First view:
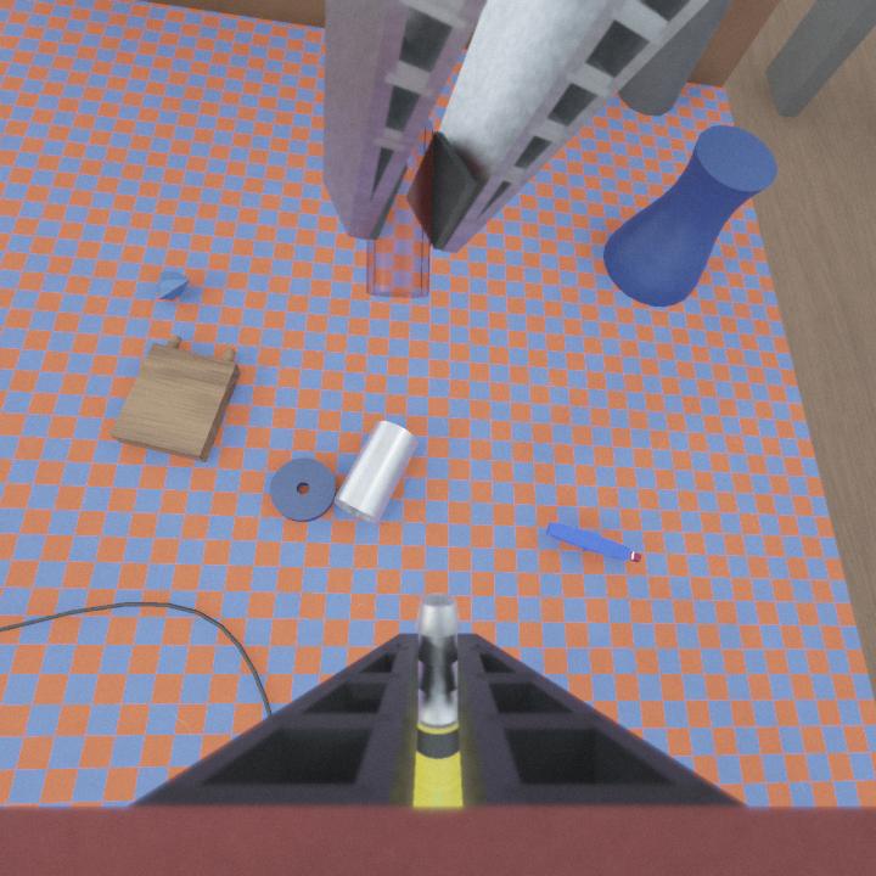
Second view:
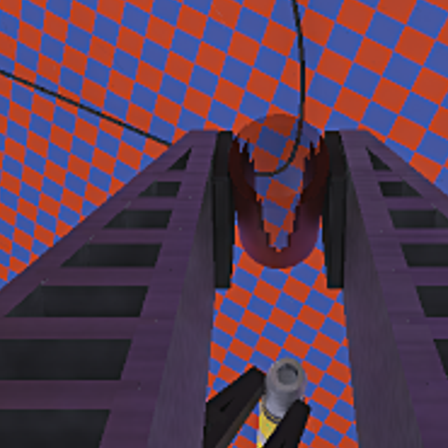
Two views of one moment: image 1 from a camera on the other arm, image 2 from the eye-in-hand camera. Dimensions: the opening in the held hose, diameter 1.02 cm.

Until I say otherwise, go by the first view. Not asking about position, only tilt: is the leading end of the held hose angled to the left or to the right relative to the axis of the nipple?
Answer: Left
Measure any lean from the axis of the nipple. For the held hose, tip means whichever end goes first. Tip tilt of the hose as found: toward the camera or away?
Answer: As found, the tip is tilted 6.0° away from the camera.
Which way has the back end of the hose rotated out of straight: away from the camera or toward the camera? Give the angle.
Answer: Toward the camera, 6.0°
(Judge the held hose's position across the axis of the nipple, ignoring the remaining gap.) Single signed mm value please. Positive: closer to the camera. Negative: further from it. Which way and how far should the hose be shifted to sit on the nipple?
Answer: 5
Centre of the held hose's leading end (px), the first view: (397, 295)
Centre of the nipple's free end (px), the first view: (438, 599)
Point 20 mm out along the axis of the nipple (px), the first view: (438, 509)
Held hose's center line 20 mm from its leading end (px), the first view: (399, 195)
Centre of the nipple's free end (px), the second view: (287, 374)
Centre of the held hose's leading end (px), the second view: (278, 229)
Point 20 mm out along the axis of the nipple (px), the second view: (291, 352)
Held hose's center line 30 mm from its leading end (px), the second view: (278, 168)
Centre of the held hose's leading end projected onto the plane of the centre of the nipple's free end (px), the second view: (268, 335)
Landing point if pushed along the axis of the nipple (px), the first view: (399, 591)
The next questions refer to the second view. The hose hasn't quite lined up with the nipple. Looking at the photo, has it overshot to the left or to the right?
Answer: It has overshot to the left.
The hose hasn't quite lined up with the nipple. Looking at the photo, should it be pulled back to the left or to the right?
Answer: It should be pulled back to the right.
